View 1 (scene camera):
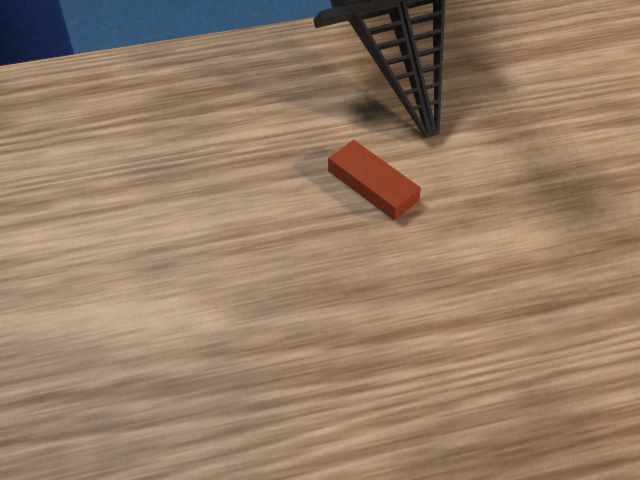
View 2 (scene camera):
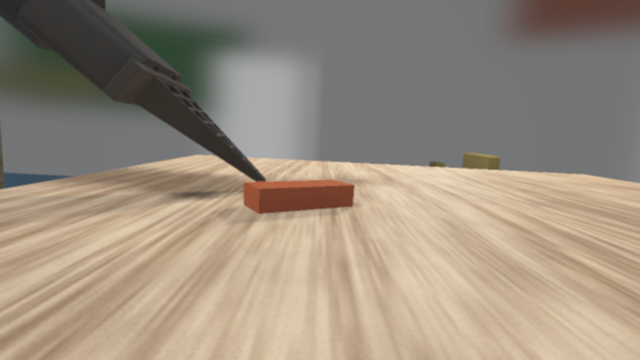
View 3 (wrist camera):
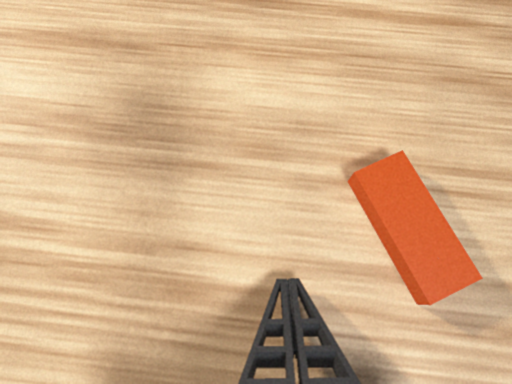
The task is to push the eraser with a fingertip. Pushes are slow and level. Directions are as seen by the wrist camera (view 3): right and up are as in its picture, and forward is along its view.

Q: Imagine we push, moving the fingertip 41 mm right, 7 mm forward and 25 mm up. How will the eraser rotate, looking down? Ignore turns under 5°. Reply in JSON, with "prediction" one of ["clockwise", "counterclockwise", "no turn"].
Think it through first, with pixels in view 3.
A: The push goes from (287, 282) to (392, 213).
In view 3, it goes mostly right.
The center of mass is at (409, 225).
The push's line passes above the center of mass.
Pushing right, above the center of mass, turns it clockwise.
Answer: {"prediction": "clockwise"}
